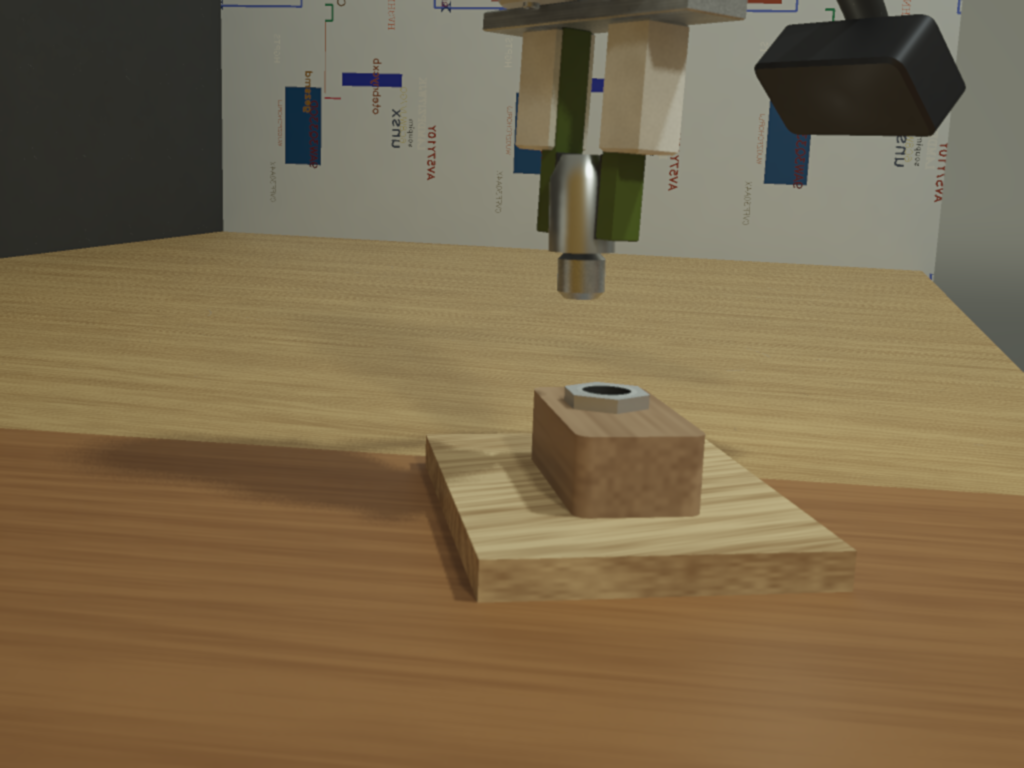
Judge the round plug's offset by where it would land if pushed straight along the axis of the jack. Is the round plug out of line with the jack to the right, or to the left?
left
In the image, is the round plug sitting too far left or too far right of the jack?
Left
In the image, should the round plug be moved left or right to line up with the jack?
Right
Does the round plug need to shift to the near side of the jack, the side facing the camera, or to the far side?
near
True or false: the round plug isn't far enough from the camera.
False
